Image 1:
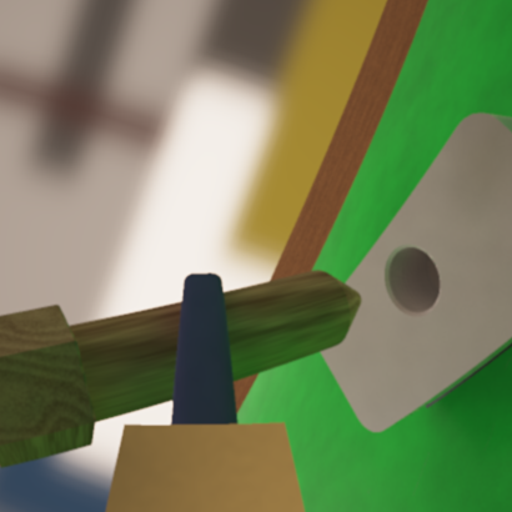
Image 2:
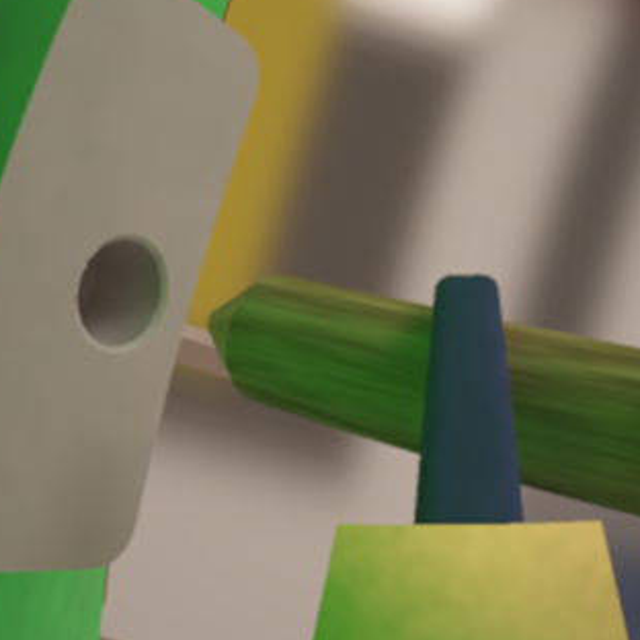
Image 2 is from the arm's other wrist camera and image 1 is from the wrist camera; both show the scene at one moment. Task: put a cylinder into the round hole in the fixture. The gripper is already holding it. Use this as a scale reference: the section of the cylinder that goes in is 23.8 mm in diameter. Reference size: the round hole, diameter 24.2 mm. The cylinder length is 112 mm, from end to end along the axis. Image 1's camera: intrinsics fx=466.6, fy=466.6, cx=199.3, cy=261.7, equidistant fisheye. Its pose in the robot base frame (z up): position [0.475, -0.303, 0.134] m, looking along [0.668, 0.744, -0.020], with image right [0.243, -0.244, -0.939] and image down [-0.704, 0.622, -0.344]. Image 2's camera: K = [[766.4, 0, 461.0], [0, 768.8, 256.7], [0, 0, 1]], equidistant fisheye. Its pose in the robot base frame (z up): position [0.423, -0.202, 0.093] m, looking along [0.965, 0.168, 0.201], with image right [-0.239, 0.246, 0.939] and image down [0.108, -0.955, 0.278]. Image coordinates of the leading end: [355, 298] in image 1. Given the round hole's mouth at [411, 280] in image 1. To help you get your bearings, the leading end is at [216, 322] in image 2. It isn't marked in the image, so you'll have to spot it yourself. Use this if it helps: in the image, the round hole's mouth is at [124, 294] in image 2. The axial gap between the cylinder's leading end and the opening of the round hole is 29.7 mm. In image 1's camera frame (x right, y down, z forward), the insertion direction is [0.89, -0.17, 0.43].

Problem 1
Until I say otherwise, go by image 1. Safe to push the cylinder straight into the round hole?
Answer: Yes. It's lined up and straight, so guide it straight in.
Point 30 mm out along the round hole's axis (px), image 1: [354, 299]
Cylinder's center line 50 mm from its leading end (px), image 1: [220, 338]
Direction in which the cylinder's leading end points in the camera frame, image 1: [0.89, -0.17, 0.43]
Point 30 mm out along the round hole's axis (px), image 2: [217, 322]
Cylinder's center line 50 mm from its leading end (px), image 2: [440, 383]
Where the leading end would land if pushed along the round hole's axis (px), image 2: [124, 294]
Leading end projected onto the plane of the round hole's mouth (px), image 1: [411, 280]
